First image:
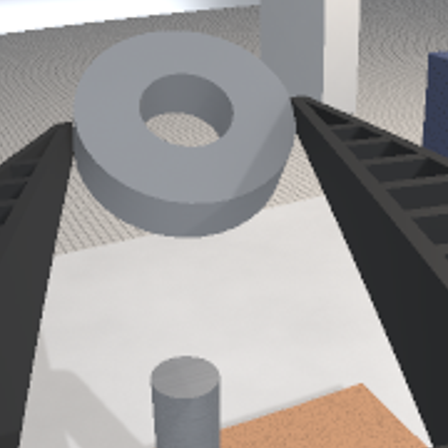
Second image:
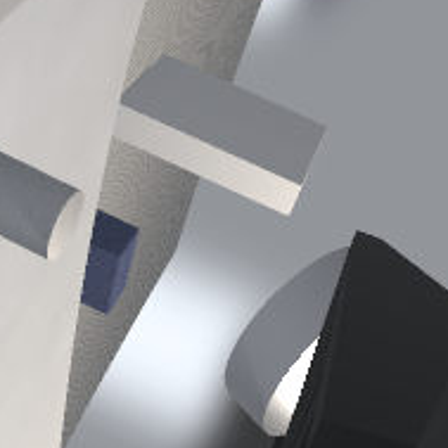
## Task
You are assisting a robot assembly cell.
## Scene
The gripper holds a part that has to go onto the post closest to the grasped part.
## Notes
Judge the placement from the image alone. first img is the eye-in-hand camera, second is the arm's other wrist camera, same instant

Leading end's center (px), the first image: (179, 147)
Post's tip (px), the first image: (185, 376)
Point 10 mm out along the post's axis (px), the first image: (183, 343)
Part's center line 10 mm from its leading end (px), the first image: (184, 117)
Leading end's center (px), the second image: (303, 323)
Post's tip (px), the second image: (66, 225)
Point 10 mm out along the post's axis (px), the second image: (105, 244)
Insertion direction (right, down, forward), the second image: [-0.91, -0.41, -0.11]
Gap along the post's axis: 57 mm
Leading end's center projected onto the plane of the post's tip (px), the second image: (76, 220)
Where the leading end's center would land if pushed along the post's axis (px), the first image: (187, 359)
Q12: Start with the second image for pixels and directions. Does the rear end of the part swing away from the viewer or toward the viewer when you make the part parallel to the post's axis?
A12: Away
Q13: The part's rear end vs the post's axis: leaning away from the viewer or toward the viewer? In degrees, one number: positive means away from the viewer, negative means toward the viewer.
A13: -28
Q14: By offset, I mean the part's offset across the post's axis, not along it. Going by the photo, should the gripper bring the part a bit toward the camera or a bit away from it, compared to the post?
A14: A bit toward the camera, 6 mm.
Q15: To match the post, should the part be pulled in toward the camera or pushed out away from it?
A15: Pulled in
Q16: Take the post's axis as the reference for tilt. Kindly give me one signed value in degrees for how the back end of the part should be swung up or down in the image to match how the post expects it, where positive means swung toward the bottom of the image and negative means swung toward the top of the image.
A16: -20°
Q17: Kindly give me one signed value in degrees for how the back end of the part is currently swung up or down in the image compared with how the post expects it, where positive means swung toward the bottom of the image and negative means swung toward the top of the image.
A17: +20°
